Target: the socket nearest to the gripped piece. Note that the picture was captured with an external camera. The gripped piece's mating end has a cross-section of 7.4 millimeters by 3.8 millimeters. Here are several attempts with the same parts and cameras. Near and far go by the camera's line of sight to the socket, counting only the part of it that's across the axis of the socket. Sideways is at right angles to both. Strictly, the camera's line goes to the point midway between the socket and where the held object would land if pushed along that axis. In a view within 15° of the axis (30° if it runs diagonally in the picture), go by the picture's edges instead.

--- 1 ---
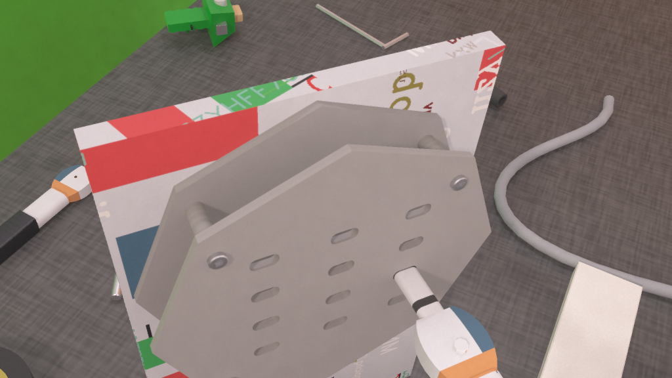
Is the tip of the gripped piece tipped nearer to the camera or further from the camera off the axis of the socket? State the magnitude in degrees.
0°
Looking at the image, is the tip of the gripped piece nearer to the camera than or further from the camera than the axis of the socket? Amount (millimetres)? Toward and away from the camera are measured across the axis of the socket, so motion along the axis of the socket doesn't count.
0 mm
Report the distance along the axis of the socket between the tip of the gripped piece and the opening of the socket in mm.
0 mm

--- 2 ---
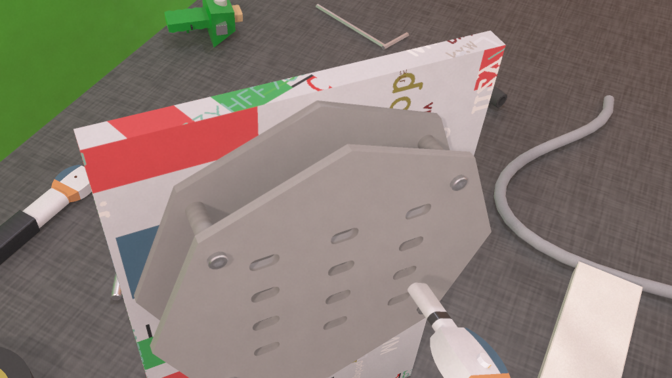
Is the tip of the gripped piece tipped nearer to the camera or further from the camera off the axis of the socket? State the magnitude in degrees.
1° further
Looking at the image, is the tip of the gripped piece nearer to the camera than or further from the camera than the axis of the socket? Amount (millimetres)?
2 mm nearer
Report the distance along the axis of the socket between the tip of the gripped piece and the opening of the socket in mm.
7 mm

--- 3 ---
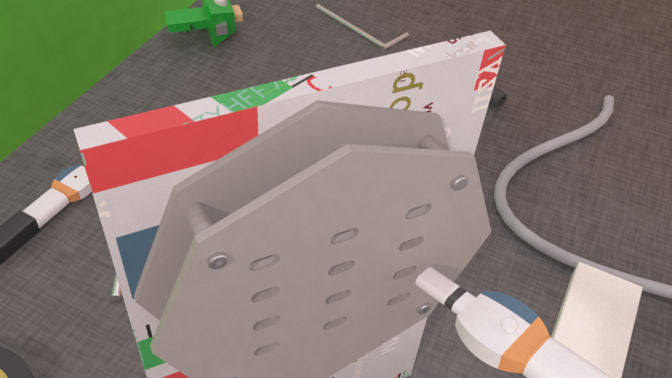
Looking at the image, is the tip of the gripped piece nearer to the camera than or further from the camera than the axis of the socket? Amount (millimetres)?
0 mm
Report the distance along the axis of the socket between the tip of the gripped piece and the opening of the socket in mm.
4 mm

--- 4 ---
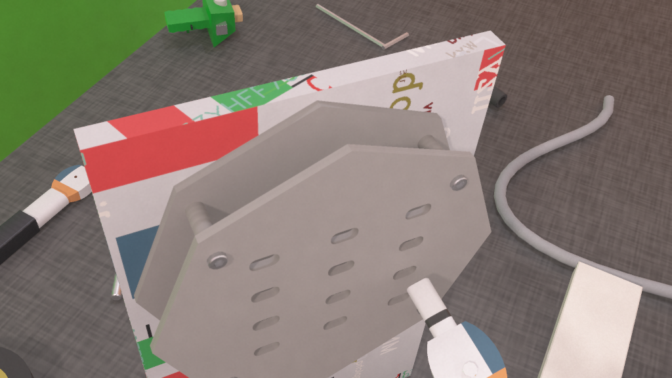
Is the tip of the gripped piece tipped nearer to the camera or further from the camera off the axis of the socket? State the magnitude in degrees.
10° nearer
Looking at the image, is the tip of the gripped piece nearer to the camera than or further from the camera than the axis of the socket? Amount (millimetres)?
2 mm further
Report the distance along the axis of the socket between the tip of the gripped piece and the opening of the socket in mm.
4 mm

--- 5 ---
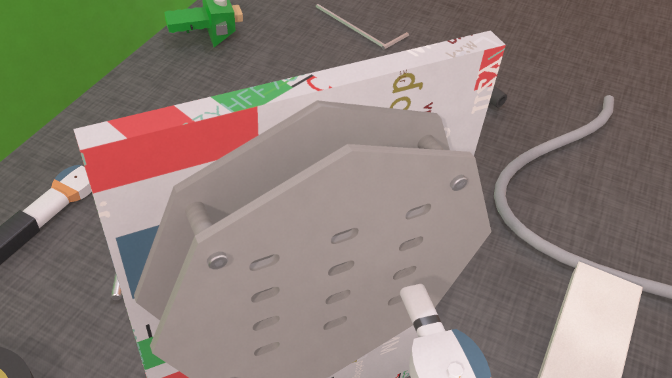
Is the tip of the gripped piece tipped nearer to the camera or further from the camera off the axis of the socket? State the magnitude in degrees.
5° further
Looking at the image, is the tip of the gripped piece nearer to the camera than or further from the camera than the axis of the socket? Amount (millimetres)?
3 mm nearer
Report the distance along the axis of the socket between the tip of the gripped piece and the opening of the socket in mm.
7 mm
